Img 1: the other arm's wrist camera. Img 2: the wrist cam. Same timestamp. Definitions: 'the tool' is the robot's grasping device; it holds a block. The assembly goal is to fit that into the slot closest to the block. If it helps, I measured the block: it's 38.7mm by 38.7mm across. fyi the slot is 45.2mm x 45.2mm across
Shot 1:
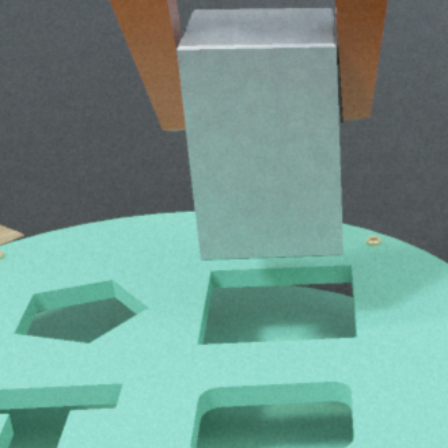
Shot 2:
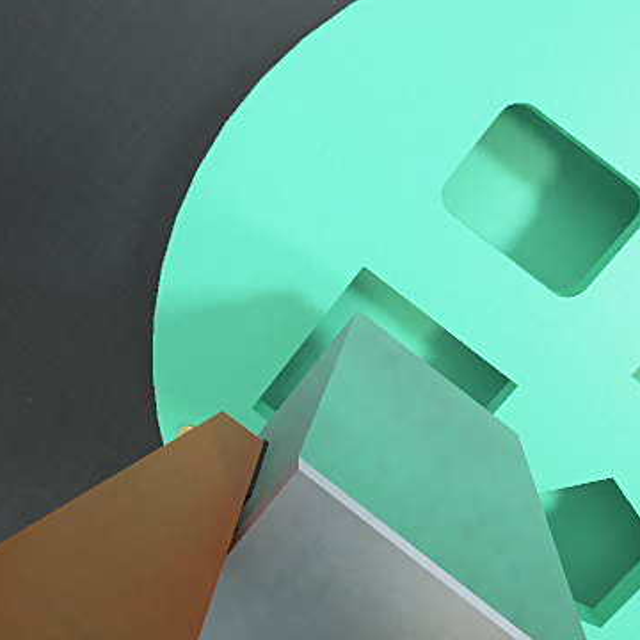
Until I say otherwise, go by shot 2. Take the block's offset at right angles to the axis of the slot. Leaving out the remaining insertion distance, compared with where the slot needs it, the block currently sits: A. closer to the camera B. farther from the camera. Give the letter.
A
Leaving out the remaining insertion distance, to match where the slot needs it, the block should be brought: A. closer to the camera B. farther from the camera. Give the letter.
B
